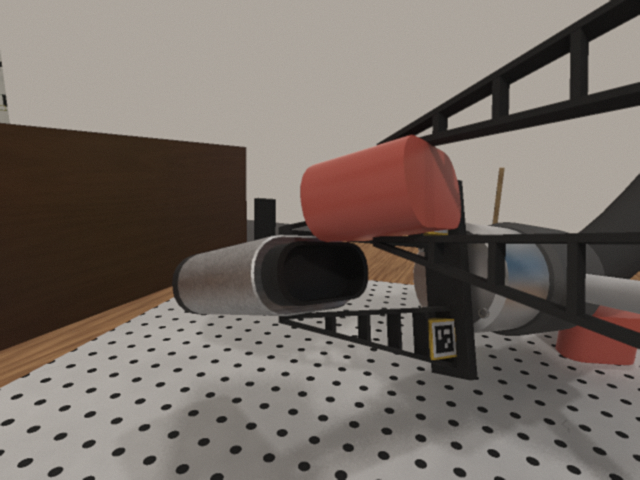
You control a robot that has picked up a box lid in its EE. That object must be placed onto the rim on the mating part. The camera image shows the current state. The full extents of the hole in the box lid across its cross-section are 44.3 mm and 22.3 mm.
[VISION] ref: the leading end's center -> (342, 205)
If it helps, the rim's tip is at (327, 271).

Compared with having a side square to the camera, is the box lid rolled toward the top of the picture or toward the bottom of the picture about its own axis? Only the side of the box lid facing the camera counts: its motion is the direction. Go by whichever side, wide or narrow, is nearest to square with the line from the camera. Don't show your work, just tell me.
Up
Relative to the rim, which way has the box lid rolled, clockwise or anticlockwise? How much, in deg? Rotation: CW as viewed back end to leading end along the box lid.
3° anticlockwise
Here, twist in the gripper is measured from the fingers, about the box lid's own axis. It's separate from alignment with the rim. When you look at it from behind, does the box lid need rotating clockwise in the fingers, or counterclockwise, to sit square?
clockwise
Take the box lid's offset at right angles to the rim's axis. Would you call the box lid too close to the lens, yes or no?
No
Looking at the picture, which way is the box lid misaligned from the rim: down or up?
Up
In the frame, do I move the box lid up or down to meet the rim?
down
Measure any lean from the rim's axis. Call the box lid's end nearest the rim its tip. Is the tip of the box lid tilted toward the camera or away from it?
toward
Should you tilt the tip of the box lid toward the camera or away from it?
away
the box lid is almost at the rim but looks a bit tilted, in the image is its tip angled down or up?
its tip is angled up.
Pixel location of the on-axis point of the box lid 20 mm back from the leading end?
(396, 194)
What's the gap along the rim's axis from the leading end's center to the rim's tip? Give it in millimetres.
6.2 mm
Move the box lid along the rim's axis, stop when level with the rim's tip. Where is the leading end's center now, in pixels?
(330, 209)
